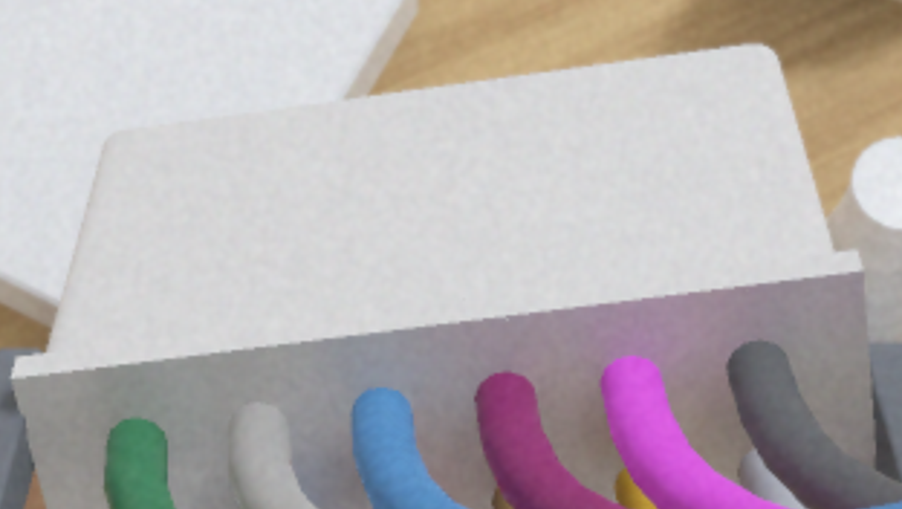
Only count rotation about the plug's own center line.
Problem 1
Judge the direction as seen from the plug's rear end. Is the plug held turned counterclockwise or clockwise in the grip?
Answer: Counterclockwise
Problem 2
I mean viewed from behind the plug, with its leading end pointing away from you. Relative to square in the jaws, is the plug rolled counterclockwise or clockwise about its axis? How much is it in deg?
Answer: Counterclockwise, 8°
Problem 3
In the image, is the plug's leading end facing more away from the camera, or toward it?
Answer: Away
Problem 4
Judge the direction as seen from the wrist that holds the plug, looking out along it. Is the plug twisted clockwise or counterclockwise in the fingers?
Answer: Counterclockwise
